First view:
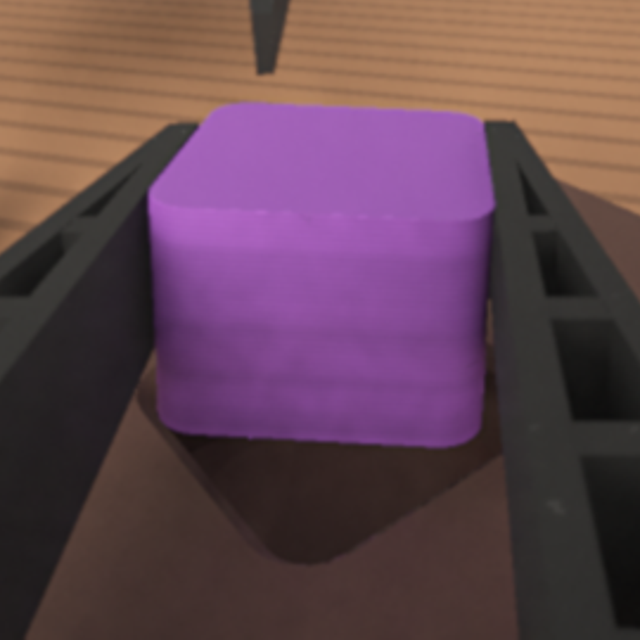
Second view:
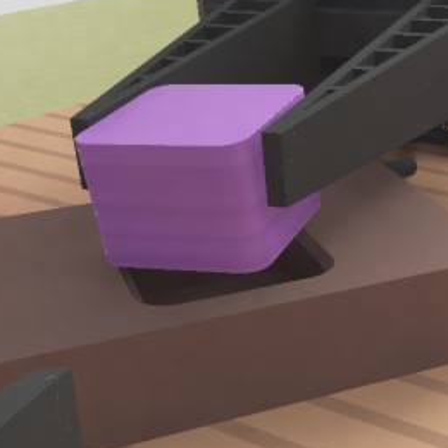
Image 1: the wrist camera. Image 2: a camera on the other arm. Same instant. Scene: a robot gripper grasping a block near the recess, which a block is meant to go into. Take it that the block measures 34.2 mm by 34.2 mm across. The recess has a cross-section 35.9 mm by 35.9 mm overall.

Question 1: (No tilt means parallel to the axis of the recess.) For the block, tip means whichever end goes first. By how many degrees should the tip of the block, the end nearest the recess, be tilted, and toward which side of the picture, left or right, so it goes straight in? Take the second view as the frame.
4.7° to the left

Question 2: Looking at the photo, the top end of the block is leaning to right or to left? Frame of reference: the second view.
left

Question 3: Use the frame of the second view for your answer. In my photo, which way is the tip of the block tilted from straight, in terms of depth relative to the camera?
Away from the camera

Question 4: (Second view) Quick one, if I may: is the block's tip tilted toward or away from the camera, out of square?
Away

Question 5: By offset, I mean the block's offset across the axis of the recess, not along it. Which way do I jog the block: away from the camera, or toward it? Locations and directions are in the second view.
away

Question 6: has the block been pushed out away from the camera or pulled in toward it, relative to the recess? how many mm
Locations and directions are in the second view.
pulled in toward the camera, 1 mm

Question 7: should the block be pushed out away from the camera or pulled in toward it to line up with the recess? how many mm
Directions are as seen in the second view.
pushed out away from the camera, 1 mm
